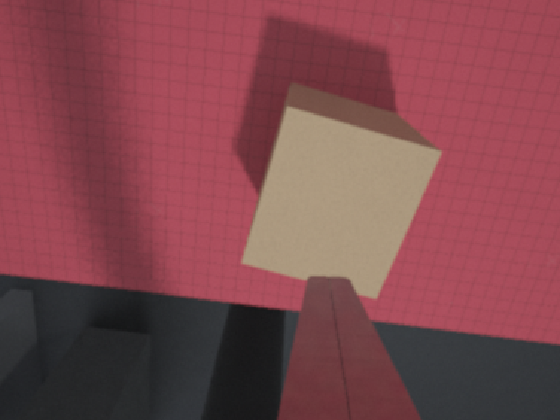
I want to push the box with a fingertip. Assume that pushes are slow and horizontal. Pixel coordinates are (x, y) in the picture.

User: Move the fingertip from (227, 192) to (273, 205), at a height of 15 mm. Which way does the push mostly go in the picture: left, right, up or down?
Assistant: right

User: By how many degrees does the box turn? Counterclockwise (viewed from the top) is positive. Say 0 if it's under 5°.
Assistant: 18
